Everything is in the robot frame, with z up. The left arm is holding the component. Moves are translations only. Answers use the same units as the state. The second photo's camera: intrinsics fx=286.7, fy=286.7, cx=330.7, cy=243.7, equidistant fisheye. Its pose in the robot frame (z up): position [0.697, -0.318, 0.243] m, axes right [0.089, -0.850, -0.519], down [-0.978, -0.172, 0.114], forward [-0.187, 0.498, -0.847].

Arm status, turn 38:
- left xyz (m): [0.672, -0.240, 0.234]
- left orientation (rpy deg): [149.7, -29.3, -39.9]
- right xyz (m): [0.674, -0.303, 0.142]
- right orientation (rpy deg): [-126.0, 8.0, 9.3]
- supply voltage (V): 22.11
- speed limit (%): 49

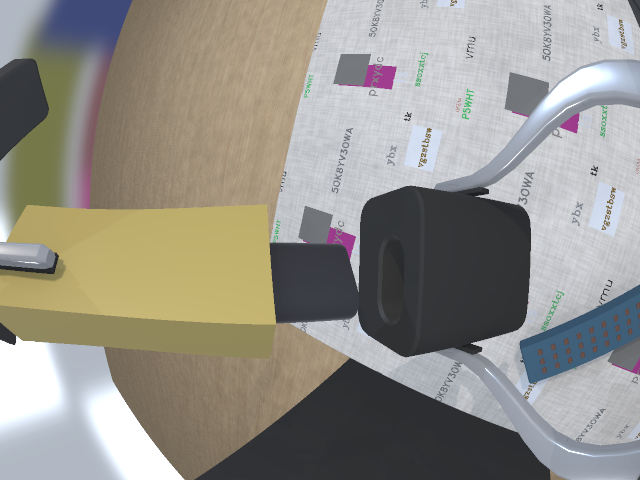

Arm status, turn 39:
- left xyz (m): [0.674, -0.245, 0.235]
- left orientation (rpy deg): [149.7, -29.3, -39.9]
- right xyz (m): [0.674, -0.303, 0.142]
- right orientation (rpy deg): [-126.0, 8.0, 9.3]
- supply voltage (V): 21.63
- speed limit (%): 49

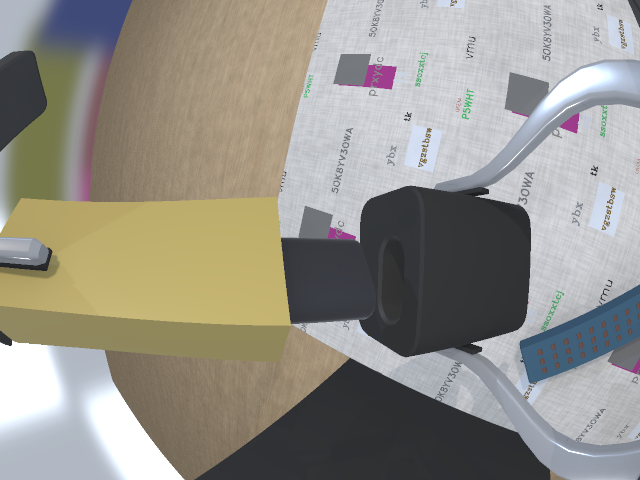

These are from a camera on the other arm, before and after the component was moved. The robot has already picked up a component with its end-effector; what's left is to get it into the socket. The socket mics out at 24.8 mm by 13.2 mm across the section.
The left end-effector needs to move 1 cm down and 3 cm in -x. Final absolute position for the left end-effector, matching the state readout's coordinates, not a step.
[0.644, -0.245, 0.225]
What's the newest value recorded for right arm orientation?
[-126.0, 8.0, 9.3]
